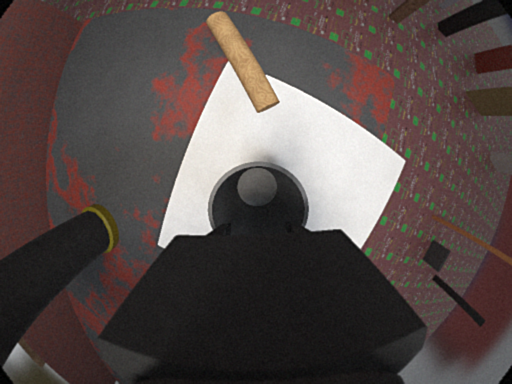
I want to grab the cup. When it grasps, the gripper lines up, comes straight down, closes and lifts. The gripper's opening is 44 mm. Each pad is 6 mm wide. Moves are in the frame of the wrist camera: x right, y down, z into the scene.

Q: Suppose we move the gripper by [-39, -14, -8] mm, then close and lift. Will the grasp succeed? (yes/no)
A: no

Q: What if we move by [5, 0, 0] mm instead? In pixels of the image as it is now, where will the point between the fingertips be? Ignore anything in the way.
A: [264, 225]

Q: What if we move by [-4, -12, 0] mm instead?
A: [253, 211]

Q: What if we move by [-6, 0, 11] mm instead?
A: [251, 223]

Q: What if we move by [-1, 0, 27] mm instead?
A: [256, 220]

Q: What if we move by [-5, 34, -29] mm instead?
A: [250, 279]

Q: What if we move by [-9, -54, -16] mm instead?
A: [246, 154]

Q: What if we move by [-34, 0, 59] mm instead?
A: [227, 216]

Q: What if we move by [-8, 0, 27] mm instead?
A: [249, 220]
